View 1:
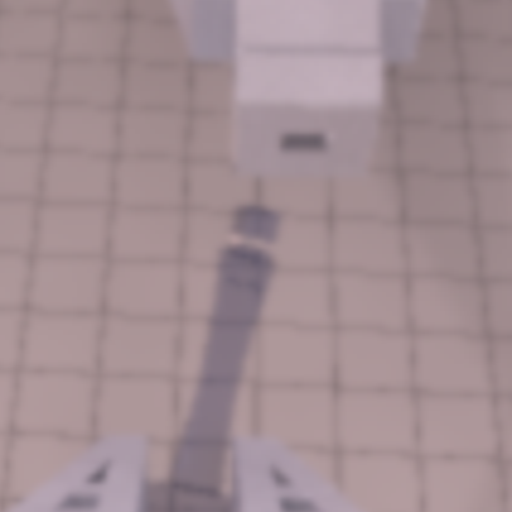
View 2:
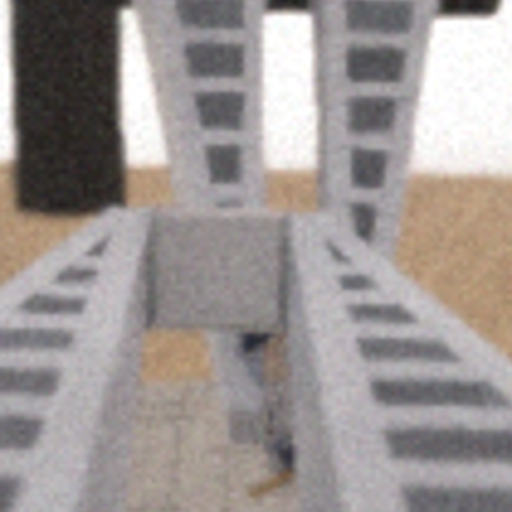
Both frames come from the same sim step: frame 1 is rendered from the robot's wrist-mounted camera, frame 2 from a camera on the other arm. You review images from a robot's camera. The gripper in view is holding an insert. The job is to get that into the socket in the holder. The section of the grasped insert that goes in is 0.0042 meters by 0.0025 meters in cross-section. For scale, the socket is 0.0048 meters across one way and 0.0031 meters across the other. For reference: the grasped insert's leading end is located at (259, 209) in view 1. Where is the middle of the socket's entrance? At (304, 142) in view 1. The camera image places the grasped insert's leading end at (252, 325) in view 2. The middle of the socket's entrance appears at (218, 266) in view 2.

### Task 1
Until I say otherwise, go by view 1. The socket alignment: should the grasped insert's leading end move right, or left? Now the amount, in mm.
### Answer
Right, 5 mm

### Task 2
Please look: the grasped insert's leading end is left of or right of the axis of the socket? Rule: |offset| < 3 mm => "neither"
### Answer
Left

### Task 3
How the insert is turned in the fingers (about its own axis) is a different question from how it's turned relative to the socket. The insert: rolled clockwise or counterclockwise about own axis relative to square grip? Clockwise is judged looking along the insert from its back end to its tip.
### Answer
Clockwise

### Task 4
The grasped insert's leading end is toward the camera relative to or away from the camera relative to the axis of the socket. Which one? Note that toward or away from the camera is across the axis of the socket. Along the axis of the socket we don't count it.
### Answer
Away

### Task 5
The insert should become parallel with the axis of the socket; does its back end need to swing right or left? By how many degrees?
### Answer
Right, 14 degrees

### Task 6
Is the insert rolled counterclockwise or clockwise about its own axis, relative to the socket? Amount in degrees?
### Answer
Can't tell exactly from this view: somewhere between 45 degrees clockwise and 13 degrees clockwise. A closer look or another angle would help.

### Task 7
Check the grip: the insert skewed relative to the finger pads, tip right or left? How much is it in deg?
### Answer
Right, 12 degrees

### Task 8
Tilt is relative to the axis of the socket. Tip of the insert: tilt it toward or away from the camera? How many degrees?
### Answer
Away, 27°

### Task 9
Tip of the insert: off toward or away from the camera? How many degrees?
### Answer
Toward, 27°

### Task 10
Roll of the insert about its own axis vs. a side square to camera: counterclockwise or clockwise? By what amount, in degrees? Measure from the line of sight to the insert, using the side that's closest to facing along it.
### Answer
Can't tell exactly from this view: probably between 46 degrees clockwise and 1 degree counterclockwise. A closer look or another angle would help.
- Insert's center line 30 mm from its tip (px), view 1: (197, 477)
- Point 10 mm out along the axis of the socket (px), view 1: (305, 223)
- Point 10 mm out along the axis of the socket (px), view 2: (218, 264)
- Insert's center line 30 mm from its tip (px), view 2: (290, 414)
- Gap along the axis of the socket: 4 mm
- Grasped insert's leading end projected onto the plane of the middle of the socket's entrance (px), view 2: (253, 327)
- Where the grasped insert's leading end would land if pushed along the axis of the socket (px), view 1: (259, 181)

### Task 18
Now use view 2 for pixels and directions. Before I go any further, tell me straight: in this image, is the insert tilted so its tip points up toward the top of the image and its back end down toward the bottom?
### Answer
Yes

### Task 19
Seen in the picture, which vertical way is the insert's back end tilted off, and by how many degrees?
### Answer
Down, 27°
